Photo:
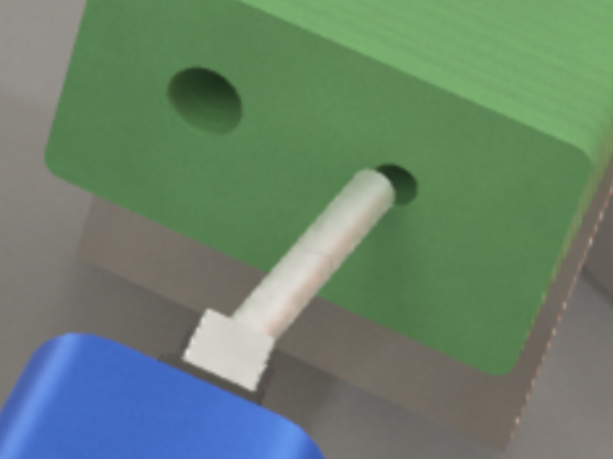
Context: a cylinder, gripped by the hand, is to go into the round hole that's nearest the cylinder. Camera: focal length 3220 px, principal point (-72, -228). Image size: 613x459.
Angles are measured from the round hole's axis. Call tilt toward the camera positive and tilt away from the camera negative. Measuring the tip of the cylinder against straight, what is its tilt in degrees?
+7°
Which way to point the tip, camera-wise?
Away from the camera.
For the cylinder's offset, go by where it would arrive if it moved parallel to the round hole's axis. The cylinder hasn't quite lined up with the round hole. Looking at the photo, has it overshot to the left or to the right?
It has overshot to the left.
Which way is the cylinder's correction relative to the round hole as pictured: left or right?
Right
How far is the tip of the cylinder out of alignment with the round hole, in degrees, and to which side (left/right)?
8 degrees, right
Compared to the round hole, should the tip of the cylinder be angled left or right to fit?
Left.
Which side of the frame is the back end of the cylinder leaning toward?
Left
